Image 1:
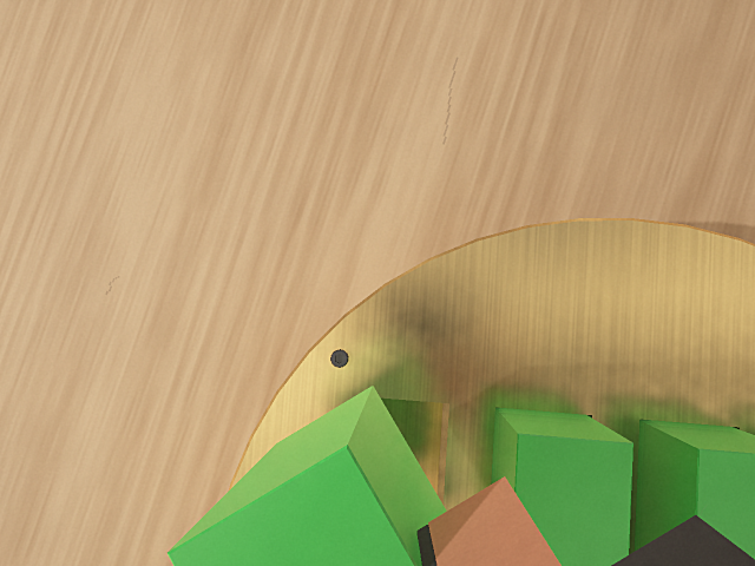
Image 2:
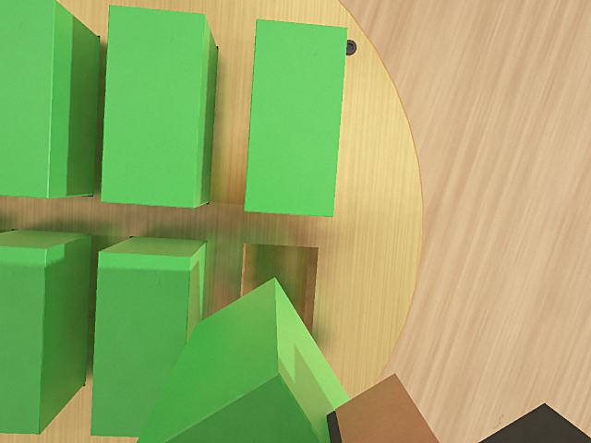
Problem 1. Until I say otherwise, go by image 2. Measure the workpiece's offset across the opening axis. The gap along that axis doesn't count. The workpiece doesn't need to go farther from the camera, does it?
No, it doesn't.
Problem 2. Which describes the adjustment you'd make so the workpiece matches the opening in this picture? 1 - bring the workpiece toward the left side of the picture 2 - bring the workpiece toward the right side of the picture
1
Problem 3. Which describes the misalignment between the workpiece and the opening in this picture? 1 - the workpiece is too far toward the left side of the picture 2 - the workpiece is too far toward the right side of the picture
2
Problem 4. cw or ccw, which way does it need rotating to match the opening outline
cw
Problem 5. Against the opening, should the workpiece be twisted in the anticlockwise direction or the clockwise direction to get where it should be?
clockwise
